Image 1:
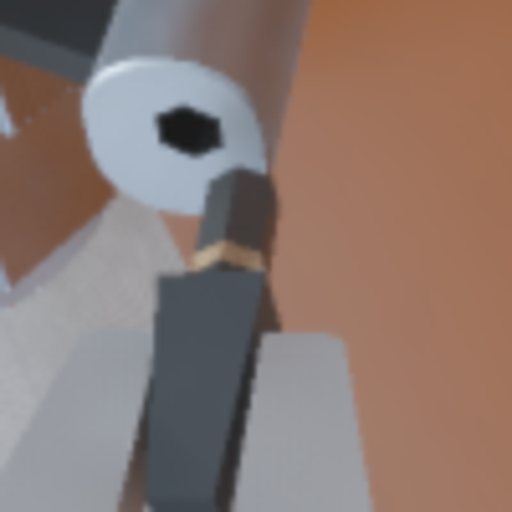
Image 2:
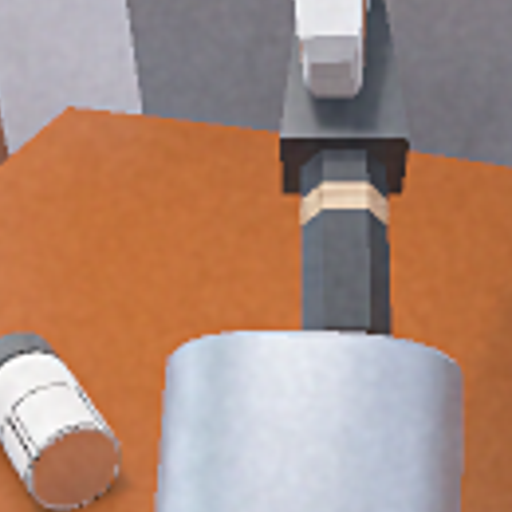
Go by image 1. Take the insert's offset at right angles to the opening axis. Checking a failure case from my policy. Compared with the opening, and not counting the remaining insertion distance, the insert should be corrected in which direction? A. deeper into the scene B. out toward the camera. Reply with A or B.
B
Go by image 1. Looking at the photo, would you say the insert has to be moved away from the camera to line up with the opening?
No
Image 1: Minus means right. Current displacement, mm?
-6.3 mm
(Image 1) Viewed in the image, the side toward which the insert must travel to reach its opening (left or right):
Left
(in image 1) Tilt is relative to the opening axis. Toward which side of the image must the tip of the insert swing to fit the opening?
Right
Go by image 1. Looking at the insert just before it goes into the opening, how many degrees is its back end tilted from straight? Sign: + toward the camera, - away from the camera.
+4°
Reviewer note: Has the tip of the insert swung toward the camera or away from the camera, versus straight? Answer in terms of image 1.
The tip has swung 4° away from the camera.
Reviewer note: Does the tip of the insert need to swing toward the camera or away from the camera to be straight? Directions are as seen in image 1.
The tip needs to swing 4° toward the camera.
